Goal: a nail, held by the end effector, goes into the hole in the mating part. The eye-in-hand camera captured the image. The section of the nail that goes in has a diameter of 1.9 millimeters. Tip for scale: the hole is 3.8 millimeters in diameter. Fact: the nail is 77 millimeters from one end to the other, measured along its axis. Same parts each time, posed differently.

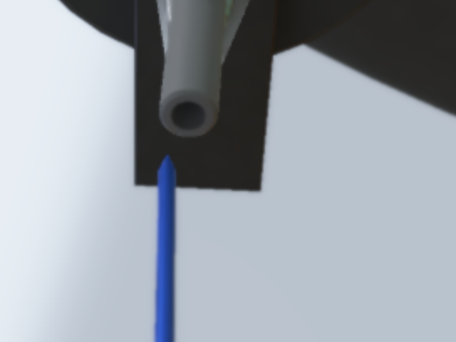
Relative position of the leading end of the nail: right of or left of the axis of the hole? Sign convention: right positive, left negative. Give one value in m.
-0.0018

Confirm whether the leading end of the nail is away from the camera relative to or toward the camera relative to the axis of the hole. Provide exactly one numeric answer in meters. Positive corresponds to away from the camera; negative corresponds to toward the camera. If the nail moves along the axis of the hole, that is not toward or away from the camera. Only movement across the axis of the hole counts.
0.0032

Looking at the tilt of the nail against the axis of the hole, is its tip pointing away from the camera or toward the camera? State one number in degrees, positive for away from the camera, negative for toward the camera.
4.2

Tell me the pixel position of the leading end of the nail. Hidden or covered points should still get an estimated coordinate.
[167, 156]

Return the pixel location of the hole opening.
[188, 116]

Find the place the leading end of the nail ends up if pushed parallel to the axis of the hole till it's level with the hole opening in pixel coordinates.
[169, 138]

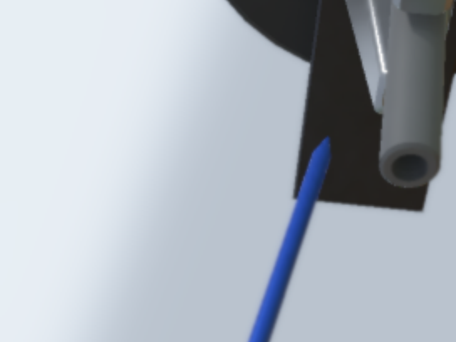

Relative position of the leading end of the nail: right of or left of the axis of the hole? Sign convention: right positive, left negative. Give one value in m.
-0.0085

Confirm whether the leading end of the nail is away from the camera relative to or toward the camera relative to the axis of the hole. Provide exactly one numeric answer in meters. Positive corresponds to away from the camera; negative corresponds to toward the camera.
-0.0039

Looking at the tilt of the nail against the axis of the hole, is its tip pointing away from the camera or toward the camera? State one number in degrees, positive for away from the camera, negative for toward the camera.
1.9

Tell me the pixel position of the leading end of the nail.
[327, 137]

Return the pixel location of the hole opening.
[409, 167]

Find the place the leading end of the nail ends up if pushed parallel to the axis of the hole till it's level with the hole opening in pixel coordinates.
[327, 136]

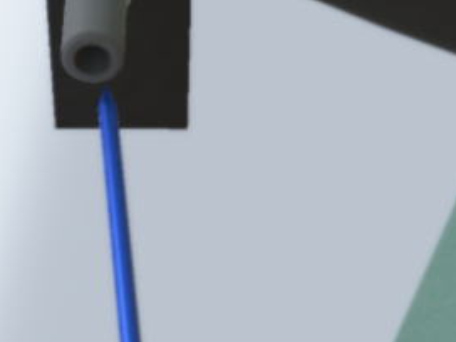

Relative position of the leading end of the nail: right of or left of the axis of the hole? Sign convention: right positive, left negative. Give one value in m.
0.0015

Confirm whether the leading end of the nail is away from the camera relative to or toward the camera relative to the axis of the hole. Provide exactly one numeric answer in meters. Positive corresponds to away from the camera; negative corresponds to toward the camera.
0.0031

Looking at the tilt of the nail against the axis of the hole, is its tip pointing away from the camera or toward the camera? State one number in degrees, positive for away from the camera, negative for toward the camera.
-2.4

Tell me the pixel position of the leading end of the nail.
[105, 87]

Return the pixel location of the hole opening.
[92, 60]

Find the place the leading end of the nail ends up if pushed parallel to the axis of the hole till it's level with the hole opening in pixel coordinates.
[105, 85]

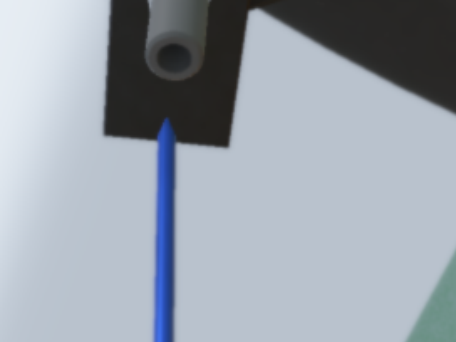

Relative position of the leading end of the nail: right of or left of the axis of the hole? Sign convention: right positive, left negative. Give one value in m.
-0.0001

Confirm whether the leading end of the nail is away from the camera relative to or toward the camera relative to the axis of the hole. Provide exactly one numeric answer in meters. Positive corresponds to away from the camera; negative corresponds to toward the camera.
0.0015

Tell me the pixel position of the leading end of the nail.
[166, 119]

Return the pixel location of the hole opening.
[174, 58]

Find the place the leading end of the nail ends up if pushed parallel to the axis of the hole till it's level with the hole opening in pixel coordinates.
[172, 70]

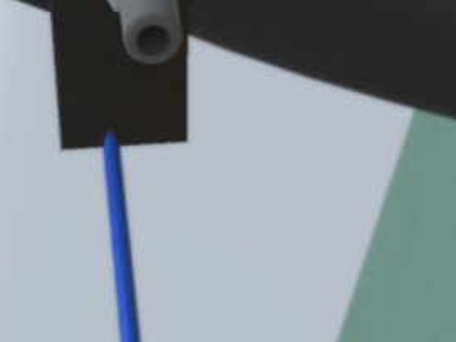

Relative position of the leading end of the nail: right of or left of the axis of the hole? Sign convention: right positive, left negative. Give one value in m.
-0.0057

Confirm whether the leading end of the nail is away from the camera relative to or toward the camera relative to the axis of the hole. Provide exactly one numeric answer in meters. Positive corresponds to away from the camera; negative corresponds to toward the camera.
0.0043

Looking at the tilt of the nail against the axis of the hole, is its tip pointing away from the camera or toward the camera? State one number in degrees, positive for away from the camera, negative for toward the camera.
0.0

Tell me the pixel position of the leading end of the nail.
[109, 131]

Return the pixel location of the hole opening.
[153, 40]

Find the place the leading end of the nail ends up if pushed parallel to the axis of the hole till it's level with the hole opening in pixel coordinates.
[104, 81]

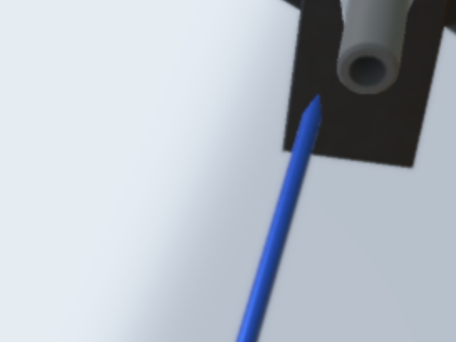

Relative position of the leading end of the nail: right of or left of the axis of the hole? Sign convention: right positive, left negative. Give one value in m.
-0.0043

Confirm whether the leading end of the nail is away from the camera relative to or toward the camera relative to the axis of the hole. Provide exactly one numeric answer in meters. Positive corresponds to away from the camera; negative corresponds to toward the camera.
-0.0010

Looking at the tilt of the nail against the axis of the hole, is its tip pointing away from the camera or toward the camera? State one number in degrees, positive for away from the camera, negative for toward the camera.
-5.7

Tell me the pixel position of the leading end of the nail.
[318, 96]

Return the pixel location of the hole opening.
[367, 71]

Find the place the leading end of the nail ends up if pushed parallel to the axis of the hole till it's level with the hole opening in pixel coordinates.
[325, 57]

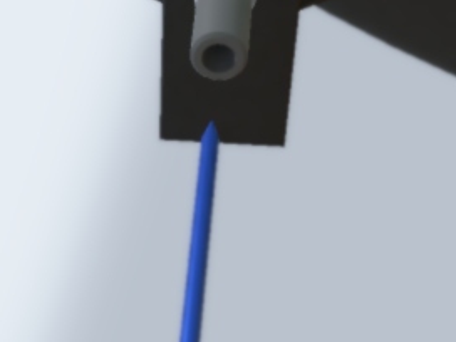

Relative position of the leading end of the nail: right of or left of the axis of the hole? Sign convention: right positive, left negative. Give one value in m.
0.0000

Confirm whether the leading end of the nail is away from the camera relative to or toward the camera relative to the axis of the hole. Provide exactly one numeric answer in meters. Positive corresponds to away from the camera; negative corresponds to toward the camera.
0.0000

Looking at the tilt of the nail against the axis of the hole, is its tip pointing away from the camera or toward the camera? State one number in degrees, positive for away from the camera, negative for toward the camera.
0.0

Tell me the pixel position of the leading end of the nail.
[212, 122]

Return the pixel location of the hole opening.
[218, 58]

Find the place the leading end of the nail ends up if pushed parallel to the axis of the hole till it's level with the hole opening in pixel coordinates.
[218, 58]

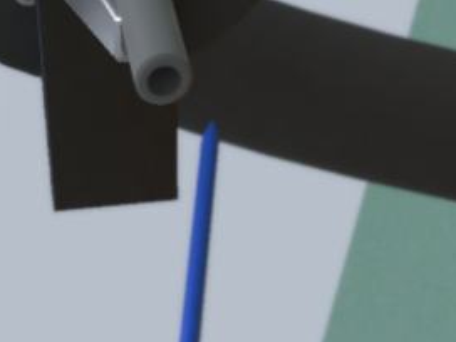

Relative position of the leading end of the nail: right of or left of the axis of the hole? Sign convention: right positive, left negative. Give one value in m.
0.0038

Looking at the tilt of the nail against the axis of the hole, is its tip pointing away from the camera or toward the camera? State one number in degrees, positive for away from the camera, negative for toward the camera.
-2.3

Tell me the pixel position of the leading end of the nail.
[212, 122]

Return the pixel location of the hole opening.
[163, 81]

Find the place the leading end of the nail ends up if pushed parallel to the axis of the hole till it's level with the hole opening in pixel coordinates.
[199, 76]
